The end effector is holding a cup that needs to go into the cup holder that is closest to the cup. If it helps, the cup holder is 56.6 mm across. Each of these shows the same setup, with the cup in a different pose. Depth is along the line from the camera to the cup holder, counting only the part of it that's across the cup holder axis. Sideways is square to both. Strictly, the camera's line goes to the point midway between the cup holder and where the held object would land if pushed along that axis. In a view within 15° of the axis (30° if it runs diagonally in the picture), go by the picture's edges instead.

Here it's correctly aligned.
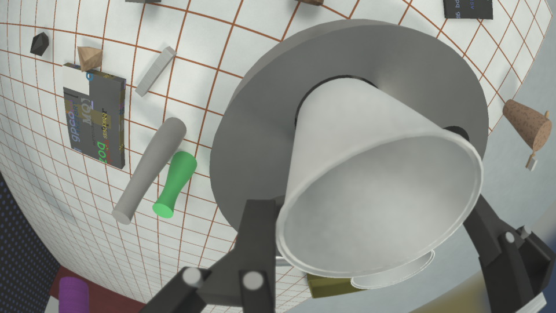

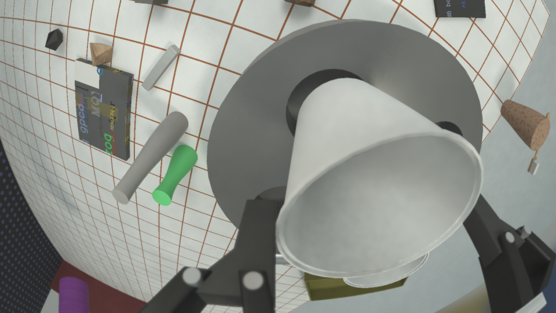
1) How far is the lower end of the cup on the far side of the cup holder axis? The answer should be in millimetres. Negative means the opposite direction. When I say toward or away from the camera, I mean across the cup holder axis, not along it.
2.9
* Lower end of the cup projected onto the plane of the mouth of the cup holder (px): (340, 115)
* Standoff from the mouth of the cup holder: 9.7 mm
